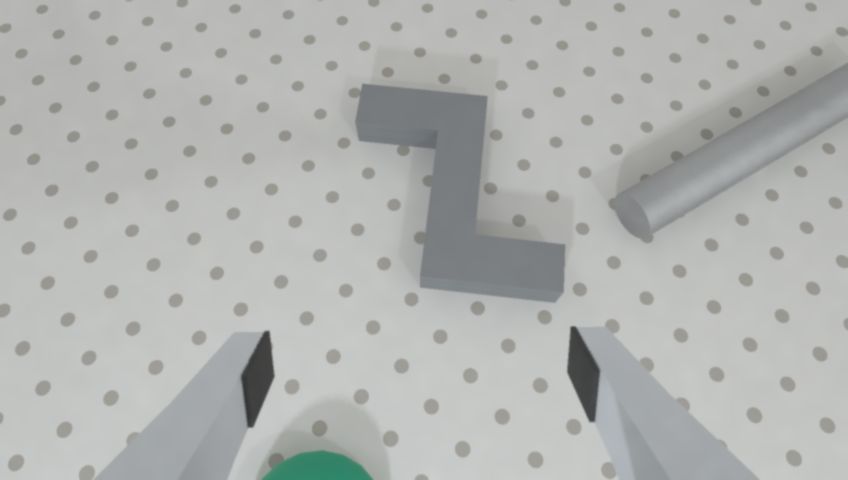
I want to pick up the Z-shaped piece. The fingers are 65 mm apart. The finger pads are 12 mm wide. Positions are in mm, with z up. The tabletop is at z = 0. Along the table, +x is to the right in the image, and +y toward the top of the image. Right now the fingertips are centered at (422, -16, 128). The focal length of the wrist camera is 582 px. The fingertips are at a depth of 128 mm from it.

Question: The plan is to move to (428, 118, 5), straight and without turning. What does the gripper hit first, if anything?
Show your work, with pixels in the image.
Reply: Path of the gripper's tip: (420, 351) to (434, 125)
Height above the table: 128 mm to 5 mm
After 169 mm, a finger hits the Z-shaped piece at (365, 122).
Answer: The Z-shaped piece
